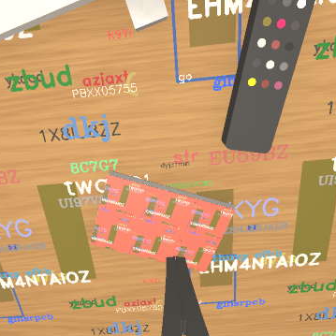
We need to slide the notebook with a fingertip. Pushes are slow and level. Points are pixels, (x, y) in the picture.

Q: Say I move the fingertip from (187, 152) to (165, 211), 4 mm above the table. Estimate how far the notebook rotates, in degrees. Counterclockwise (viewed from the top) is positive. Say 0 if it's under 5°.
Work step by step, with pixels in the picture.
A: In the picture, it goes mostly down.
The center of mass is at (160, 224).
The push's line passes through the center of mass.
Pushing down, through the center of mass, slides it with almost no turn.
Answer: 0
